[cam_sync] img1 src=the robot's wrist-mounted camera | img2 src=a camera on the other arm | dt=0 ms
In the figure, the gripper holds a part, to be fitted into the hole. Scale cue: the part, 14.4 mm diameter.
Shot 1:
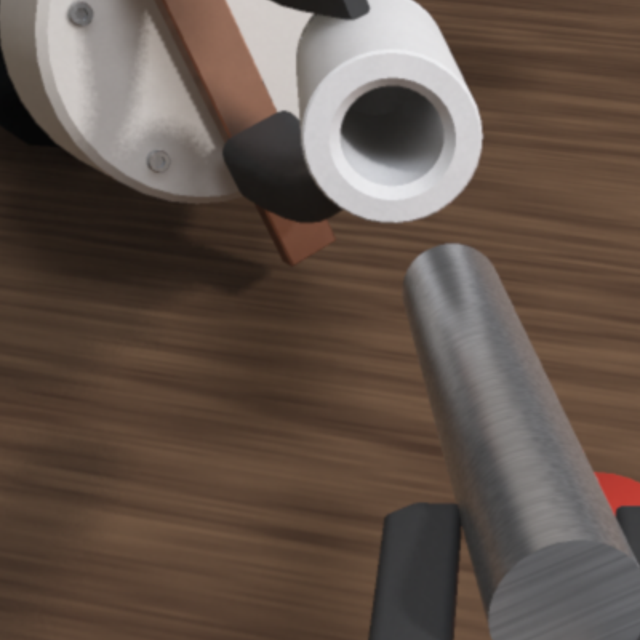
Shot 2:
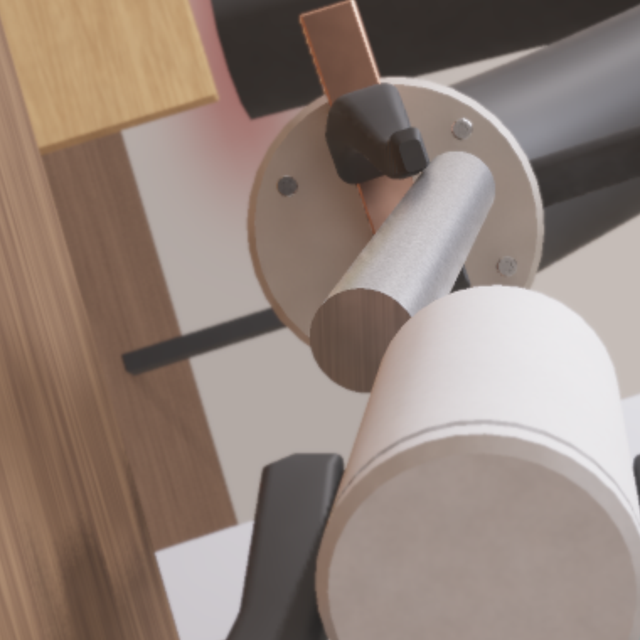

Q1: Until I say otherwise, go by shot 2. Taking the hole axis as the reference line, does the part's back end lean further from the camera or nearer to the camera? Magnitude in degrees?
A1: Nearer, 3°
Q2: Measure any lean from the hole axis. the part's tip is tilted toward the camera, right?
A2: no
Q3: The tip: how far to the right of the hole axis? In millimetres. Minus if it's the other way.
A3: -17.2
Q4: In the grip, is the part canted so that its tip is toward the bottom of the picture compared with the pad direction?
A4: Yes
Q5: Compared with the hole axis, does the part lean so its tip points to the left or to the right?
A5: Left
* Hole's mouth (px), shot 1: [393, 140]
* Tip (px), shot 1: [451, 290]
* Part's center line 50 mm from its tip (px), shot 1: [505, 437]
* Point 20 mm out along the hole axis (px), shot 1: [405, 184]
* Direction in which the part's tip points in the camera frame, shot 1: [-0.21, -0.40, 0.89]
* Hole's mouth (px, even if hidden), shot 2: [496, 401]
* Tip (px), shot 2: [364, 341]
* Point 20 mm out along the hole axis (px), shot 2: [500, 346]
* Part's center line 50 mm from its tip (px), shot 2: [427, 238]
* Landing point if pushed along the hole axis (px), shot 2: [342, 397]
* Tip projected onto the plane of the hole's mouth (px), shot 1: [435, 237]
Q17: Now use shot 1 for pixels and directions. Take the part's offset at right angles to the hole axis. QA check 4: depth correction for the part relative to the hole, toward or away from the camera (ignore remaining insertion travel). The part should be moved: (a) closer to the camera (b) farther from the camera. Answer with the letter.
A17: a
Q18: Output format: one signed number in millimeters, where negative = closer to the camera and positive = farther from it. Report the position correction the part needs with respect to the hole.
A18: -17.4
